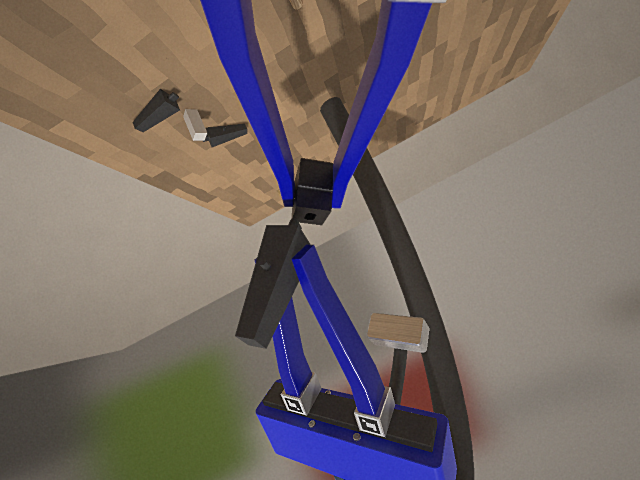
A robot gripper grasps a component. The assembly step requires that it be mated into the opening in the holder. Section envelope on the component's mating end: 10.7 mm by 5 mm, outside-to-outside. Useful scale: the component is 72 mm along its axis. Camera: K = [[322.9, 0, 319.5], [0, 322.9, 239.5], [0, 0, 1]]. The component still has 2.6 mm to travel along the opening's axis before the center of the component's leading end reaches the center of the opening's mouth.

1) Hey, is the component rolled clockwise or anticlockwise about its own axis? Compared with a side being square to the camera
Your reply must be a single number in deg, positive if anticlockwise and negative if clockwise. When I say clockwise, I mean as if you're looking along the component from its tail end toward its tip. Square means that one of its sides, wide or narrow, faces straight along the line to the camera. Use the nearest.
36
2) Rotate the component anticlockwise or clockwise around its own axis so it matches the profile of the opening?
clockwise
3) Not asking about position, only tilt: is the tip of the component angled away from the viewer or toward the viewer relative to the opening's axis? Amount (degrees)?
away, 15°
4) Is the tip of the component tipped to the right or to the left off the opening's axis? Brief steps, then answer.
Tip at (296, 224)
50 mm back along its center line: (266, 301)
If it were straight, that would be at (288, 310)
The difference has a component of 21.5 px to the left
At about 1.9 px/mm, that's 21.5 / 1.9 = 11.3 mm
Its tail end leans asin(11.3 / 50) = 13° that way, so its tip points to the right
So: right
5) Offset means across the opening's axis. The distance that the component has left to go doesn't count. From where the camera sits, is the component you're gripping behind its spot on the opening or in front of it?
Behind
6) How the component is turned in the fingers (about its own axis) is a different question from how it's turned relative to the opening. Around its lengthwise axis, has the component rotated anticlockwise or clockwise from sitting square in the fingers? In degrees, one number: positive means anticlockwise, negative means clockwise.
-7
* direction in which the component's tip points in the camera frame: [0.26, -0.81, 0.52]
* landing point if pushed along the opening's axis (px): (296, 219)
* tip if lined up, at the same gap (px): (309, 220)
